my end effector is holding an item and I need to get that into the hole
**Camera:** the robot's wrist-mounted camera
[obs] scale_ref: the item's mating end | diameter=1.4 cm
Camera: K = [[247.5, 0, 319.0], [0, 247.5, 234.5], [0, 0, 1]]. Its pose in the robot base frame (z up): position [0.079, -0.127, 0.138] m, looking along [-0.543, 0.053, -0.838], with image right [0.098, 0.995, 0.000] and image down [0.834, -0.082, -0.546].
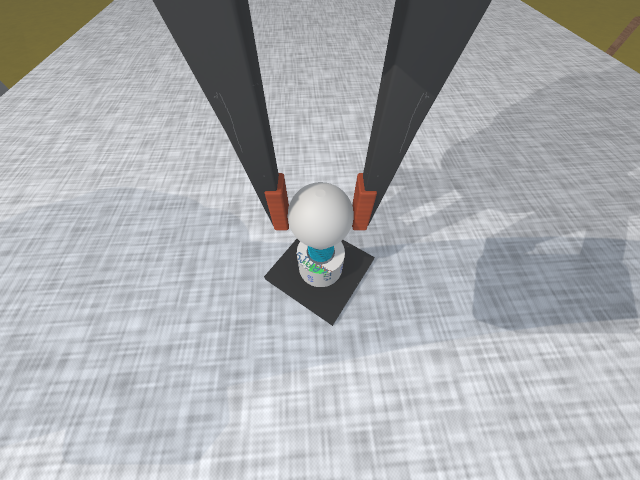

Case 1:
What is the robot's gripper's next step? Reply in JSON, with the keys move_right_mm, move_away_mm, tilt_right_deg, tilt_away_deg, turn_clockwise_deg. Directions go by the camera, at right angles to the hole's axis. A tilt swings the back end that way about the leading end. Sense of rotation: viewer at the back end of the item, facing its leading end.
{"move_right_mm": 0.0, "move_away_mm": -0.2, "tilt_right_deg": 0, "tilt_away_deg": 0, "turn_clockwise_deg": 0}
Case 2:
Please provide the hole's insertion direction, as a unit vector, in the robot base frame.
[0.00, 0.00, -1.00]
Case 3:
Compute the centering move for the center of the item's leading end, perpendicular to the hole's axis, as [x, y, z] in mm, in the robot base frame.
[0.2, 0.0, 0.0]
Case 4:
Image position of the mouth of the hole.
[320, 251]
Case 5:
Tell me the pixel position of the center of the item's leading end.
[320, 251]
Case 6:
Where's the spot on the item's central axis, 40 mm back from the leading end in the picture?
[320, 201]
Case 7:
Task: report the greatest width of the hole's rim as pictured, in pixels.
28 px
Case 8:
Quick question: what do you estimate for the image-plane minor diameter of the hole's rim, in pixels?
25 px
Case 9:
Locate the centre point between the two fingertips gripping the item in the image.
[320, 220]
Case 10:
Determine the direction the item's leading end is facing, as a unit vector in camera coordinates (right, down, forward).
[0.01, 0.55, 0.84]
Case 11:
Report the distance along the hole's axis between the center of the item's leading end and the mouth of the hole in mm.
0 mm
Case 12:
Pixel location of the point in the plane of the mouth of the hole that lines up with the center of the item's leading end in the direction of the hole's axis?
[320, 251]
